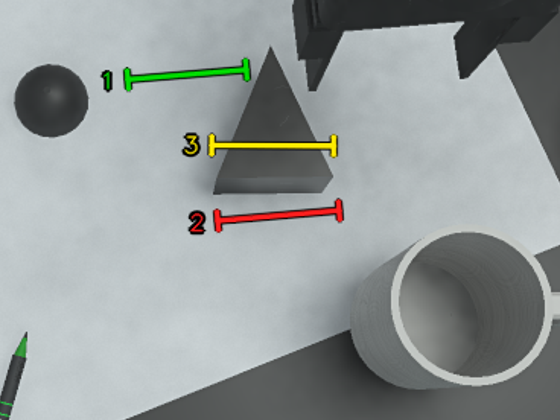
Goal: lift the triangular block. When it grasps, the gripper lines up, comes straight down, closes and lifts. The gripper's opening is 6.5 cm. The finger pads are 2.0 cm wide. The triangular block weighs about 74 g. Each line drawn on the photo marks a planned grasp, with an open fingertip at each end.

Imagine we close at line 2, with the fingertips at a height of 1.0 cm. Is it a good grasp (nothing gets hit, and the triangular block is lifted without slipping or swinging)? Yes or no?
No
